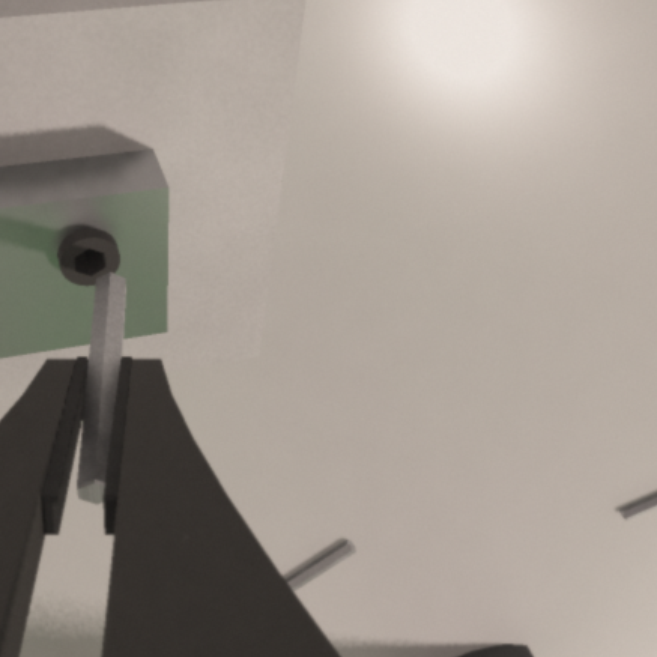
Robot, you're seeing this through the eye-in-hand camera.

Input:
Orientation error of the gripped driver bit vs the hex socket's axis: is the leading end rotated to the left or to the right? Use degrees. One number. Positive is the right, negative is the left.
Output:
+13
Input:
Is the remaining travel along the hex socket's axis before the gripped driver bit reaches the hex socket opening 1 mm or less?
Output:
No
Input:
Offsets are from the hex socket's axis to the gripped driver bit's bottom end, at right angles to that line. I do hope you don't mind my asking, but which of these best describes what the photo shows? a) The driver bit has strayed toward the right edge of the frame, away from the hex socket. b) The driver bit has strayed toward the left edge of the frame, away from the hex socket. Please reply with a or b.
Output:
a
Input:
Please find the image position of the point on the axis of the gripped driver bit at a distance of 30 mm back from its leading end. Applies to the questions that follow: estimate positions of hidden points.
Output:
[100, 436]
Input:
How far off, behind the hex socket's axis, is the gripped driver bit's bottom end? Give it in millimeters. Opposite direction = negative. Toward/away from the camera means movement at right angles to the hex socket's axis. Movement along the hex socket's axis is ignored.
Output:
+1.9
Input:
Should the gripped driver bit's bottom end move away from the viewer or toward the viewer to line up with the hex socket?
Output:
Toward
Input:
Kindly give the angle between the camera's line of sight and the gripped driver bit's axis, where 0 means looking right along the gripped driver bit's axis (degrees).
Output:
41 deg
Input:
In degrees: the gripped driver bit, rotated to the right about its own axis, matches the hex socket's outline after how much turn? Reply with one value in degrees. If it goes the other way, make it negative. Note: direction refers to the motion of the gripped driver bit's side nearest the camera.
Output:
0
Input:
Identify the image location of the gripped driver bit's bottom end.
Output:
[111, 283]
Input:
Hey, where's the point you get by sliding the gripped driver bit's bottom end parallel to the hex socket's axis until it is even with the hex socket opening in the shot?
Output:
[107, 267]
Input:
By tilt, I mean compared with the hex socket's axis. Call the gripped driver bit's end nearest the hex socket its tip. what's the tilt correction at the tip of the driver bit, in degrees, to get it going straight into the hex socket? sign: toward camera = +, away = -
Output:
+2°
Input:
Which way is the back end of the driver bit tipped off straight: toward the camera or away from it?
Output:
The back end is tipped toward the camera.
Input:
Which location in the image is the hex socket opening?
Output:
[90, 262]
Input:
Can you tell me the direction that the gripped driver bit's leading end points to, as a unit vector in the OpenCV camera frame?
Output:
[-0.01, -0.70, 0.72]
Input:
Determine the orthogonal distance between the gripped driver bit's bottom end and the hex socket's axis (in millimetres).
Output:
3.0 mm
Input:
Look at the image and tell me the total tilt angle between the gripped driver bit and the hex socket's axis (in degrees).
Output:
13 deg
